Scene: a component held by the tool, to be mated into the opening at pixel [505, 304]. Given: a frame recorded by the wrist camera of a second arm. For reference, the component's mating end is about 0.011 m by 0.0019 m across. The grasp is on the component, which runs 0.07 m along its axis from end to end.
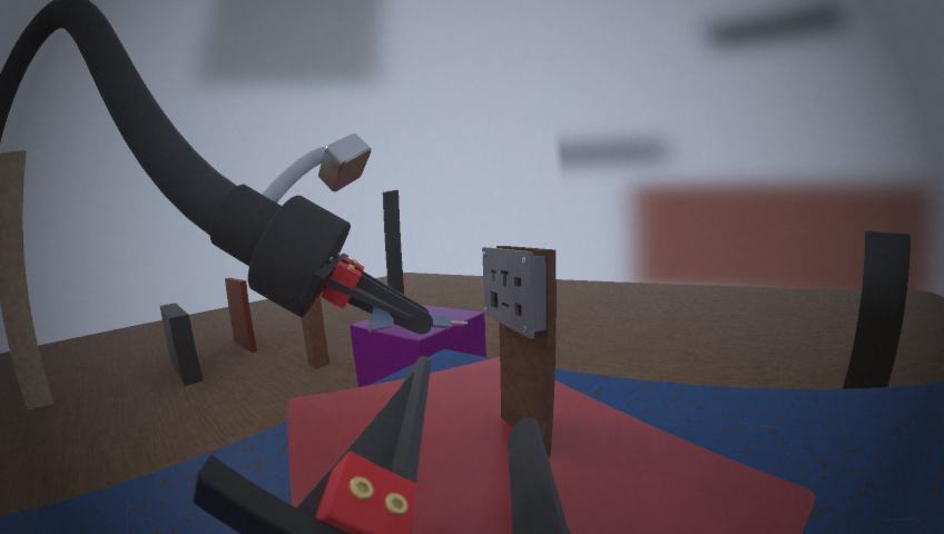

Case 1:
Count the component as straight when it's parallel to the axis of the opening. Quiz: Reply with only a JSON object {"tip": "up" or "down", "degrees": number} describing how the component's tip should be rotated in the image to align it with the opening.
{"tip": "up", "degrees": 11}
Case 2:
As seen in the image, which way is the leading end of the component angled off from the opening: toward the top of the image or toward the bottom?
bottom
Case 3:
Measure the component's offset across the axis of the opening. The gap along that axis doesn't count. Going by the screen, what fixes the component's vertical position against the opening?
Bring it higher
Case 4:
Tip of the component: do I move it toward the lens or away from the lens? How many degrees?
Toward the lens, 2°
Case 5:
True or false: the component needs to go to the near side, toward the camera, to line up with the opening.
True
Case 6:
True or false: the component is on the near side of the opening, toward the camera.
False
